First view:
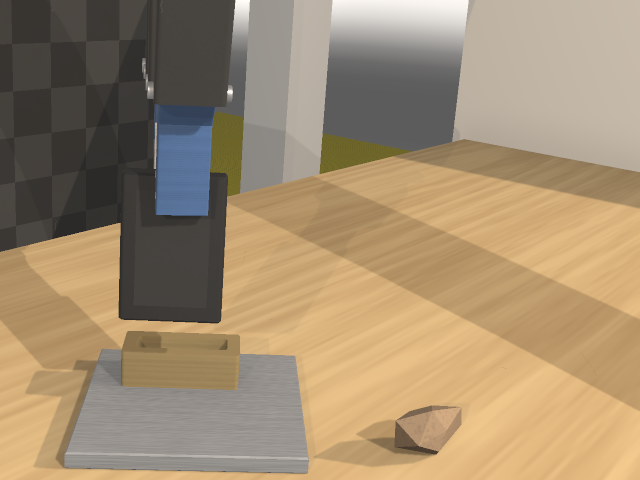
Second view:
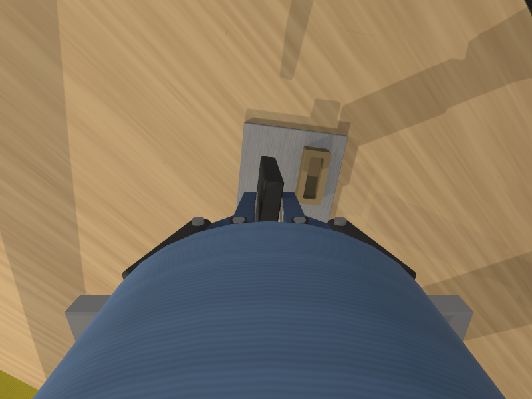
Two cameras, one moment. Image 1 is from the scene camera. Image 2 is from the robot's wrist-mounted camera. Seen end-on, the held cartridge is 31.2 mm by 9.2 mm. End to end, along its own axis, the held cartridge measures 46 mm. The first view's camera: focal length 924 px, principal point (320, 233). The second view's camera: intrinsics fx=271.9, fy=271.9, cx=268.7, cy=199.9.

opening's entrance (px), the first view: (182, 343)
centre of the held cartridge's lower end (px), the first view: (170, 317)
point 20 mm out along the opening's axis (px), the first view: (184, 290)
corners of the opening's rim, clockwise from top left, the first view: (138, 335), (227, 339), (227, 350), (135, 347)
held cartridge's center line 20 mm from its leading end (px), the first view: (172, 255)
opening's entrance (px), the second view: (313, 178)
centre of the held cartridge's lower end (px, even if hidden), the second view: (265, 180)
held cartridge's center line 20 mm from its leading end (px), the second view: (267, 191)
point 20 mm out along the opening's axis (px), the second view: (317, 188)
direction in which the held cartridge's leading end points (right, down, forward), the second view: [-0.07, -0.39, 0.92]
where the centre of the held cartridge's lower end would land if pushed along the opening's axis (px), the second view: (265, 170)
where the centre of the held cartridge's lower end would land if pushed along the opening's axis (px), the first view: (168, 387)

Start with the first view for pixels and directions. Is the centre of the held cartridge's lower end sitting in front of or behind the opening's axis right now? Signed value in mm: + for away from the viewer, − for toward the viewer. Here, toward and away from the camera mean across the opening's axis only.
-34.6

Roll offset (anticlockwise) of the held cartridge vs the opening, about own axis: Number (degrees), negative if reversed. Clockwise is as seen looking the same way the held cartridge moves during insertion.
0

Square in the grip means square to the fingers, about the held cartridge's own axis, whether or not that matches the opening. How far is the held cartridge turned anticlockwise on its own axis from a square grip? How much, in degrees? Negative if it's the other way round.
-7

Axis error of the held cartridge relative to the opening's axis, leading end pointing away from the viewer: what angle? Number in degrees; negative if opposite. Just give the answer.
-4

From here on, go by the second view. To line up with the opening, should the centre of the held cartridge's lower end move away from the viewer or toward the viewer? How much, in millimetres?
14.9 mm away
